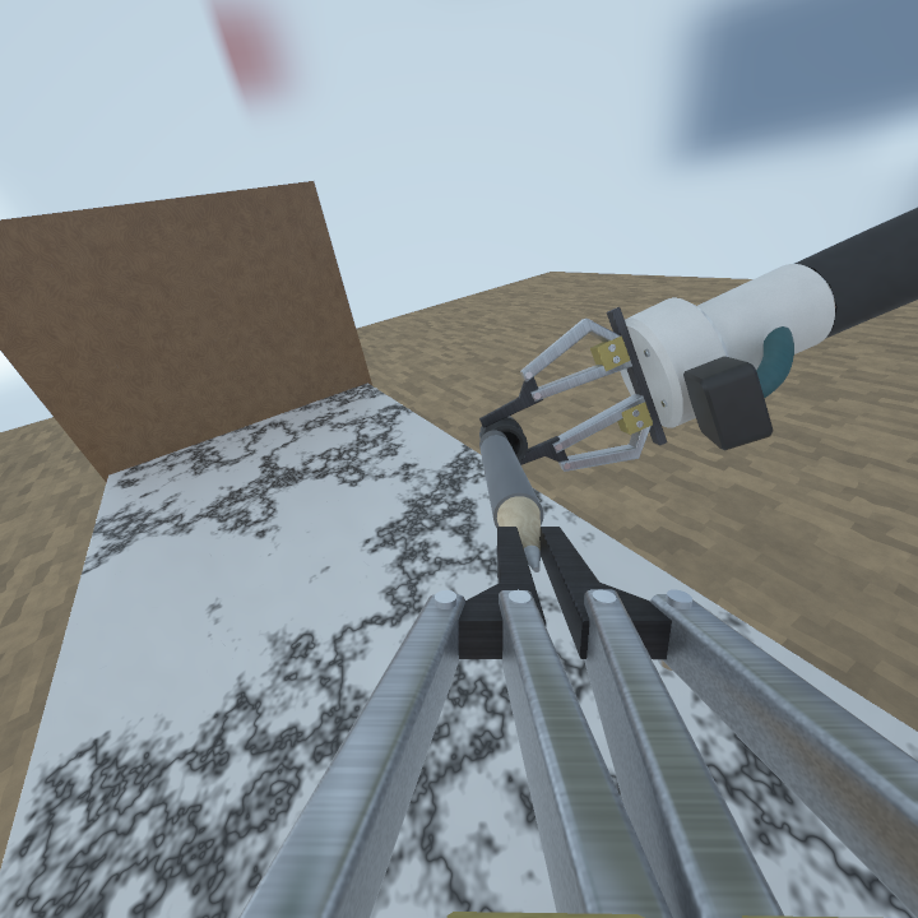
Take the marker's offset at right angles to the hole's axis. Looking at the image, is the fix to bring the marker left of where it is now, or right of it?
The fix is to bring it right.
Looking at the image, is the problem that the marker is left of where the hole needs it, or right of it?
It's left of it.
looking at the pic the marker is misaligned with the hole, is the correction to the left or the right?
to the right
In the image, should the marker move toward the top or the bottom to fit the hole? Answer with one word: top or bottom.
bottom
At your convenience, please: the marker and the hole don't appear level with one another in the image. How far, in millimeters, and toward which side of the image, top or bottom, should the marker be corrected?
Toward the bottom, 3.2 mm
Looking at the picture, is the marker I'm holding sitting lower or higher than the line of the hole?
higher
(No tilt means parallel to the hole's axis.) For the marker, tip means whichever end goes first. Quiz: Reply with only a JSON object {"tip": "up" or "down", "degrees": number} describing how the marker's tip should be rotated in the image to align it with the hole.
{"tip": "down", "degrees": 2.0}
